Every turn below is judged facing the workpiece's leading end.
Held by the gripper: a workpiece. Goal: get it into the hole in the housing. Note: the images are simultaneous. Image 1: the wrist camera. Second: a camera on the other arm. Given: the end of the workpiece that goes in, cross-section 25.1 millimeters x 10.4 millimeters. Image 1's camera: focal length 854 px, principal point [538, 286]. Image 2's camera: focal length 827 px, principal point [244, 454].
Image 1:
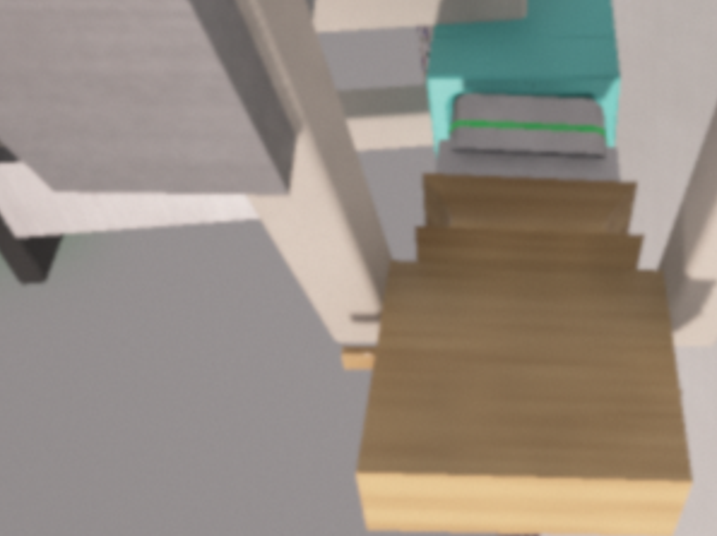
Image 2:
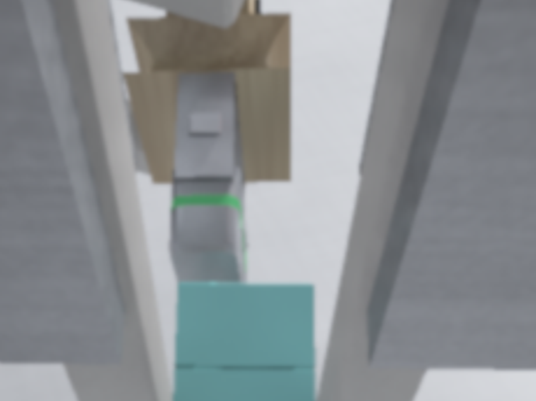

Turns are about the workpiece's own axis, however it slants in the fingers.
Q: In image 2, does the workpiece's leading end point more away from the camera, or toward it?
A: Toward
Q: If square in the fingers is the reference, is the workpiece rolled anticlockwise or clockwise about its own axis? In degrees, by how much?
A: Anticlockwise, 2°
